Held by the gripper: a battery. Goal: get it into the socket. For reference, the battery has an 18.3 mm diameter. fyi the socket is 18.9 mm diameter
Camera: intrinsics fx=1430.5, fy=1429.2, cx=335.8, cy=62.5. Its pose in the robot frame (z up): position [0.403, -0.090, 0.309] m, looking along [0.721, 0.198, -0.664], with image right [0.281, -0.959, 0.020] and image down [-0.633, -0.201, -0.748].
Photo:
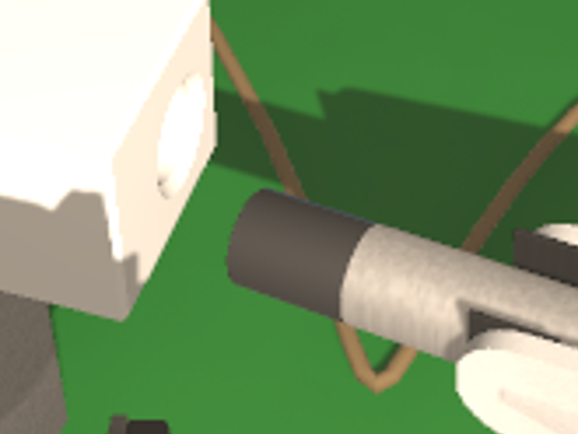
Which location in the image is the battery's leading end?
(251, 235)
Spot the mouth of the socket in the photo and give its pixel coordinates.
(181, 135)
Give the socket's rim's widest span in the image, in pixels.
107 px
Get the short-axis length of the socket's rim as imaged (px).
31 px
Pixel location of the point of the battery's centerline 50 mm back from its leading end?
(509, 323)
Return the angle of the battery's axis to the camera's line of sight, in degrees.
66°
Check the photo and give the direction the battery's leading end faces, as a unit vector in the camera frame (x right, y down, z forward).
[-0.89, -0.25, 0.39]
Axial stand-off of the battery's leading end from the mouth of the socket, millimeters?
14 mm
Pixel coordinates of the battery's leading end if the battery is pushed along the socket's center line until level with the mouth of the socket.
(180, 218)
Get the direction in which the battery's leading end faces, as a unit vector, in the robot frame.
[0.19, 0.98, -0.09]
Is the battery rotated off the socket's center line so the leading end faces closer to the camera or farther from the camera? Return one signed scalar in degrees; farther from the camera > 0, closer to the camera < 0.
11
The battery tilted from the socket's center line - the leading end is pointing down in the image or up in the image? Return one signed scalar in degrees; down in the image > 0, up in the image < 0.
-5
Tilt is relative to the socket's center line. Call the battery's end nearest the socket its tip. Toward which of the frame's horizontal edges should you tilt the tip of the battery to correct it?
Toward the bottom edge
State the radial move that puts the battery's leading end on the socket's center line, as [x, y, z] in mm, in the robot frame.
[3.3, 0.0, 18.4]
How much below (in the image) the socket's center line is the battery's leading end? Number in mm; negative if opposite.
15
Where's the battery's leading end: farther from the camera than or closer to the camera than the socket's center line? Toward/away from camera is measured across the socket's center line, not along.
Farther
